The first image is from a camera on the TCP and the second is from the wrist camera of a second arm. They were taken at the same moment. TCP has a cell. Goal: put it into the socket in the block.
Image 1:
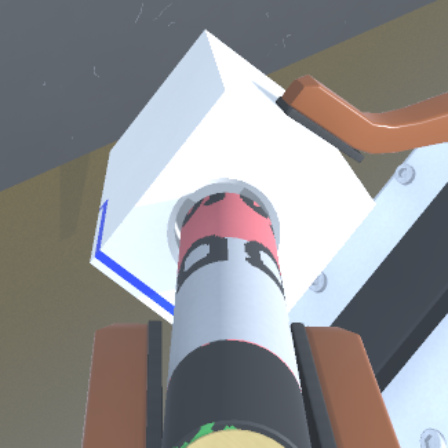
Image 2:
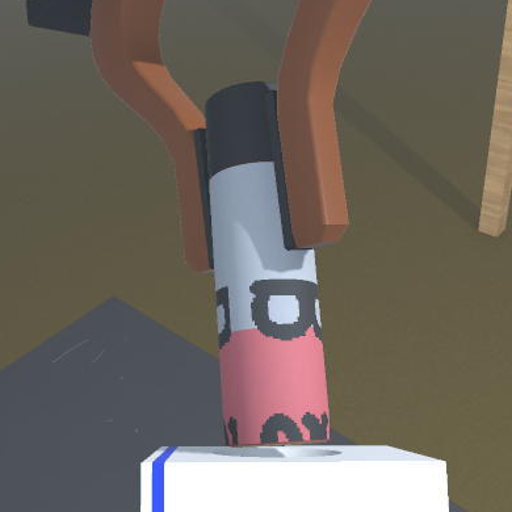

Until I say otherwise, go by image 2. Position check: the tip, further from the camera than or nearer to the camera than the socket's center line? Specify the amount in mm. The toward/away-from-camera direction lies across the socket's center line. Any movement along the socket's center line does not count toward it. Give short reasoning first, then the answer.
Image 2: tip at [278, 444], socket at [276, 452]
Image 1: tip at [227, 236], socket at [223, 233]
Let g be the gap along the axis, d the offset away from image 2's camera, and s the offset to the right in image 2
s ≈ 0.3 mm
In image 2 it looks 1.0 mm out along the axis: 1.0 g + 0.07 d = 1.0
In image 1 it looks 0.5 mm out along the axis: 0.43 g - 0.72 d - 0.55 s = 0.5
Solving: g = 1.0 mm, d = -0.3 mm
Final answer: Nearer, 0.3 mm
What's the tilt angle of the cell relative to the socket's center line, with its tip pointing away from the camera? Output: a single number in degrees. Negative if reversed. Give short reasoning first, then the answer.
If it were straight, the cell would be seen about 87° from end-on
It's seen about 89° from end-on
Its rear end leans 89 - 87 = 2° further from the camera, so its tip points nearer to the camera
Final answer: -2
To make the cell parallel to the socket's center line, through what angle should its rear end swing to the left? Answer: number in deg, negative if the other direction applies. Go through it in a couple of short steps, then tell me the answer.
Tip at [278, 444]
50 mm back along its center line: [252, 102]
If it were straight, that would be at [270, 94]
The difference has a component of 19.0 px to the left
At about 6.77 px/mm, that's 19.0 / 6.77 = 2.8 mm
Its rear end leans asin(2.8 / 50) = 3° that way, so its tip points to the right
Final answer: -3
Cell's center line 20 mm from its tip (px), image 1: [230, 309]
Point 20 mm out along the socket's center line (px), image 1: [237, 303]
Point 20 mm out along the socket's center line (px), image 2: [273, 305]
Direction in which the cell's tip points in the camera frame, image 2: [0.06, 0.97, -0.22]
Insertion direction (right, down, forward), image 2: [0.01, 0.99, -0.17]
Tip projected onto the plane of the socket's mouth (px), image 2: [278, 452]
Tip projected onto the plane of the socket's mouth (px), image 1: [226, 233]
